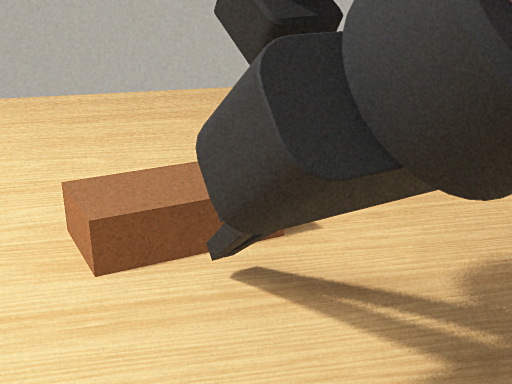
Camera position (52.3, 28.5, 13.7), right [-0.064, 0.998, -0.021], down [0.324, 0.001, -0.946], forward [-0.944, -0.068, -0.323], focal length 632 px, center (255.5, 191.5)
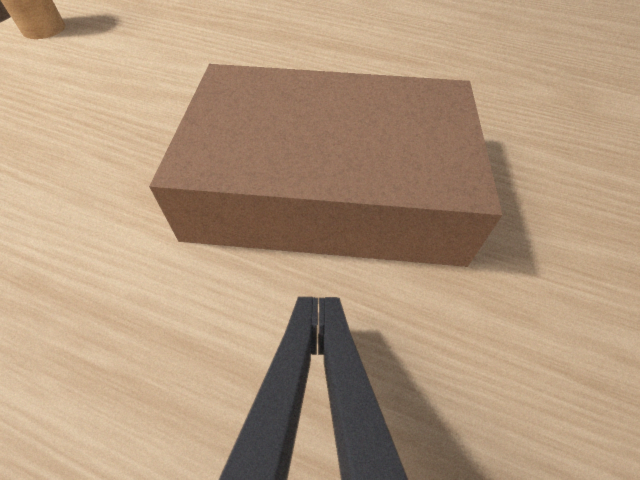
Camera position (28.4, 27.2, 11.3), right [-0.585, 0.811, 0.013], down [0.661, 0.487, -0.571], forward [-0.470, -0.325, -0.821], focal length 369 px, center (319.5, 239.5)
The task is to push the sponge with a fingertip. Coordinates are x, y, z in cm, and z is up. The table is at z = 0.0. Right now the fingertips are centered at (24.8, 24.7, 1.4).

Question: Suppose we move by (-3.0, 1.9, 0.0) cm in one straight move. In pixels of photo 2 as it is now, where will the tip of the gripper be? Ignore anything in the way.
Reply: (427, 272)

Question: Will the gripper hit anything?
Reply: No

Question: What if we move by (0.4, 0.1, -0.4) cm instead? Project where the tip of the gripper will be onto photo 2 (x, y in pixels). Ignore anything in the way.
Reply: (312, 330)

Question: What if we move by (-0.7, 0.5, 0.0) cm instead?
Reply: (347, 303)
